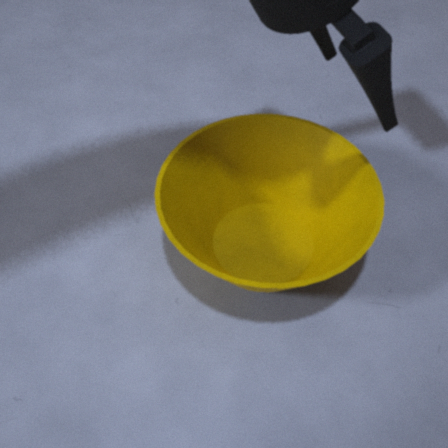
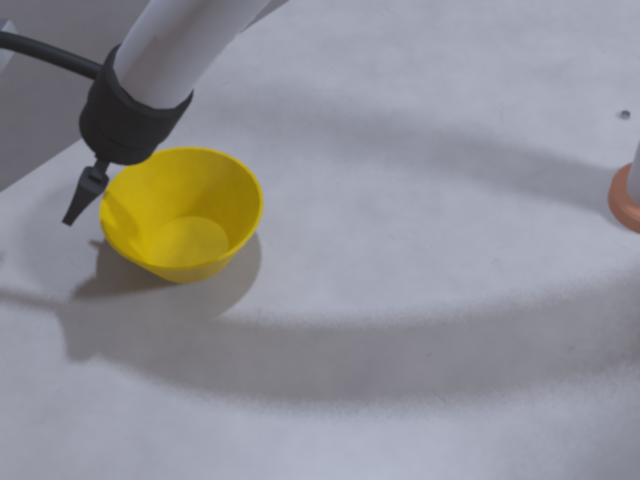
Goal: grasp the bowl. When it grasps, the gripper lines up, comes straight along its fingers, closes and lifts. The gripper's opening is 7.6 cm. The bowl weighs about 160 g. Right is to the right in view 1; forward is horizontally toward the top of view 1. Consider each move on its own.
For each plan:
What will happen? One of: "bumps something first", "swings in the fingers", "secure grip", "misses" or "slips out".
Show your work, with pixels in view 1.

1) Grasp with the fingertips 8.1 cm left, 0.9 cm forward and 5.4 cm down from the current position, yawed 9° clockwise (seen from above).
Open fingertips: (226, 108) and (248, 175)
Their height above the table: 4.8 cm
Way in: clear.
The fingers overlap it by 2.2 cm from their tips.
Width at the pads: 1.2 cm
Once gripped, the pads press on it about 20° from head-on.
Weight: about 160 g
Center of mass: (265, 221)
That's more twist than the pads can resist.
Answer: swings in the fingers

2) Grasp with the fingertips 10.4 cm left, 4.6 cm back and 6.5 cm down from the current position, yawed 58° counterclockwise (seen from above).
Open fingertips: (155, 195) and (258, 212)
Their height above the table: 3.7 cm
Way in: clear.
The fingers overlap it by 3.4 cm from their tips.
Width at the pads: 1.8 cm
Once gripped, the pads press on it about 20° from head-on.
Weight: about 160 g
Center of mass: (265, 221)
That's more twist than the pads can resist.
Answer: swings in the fingers
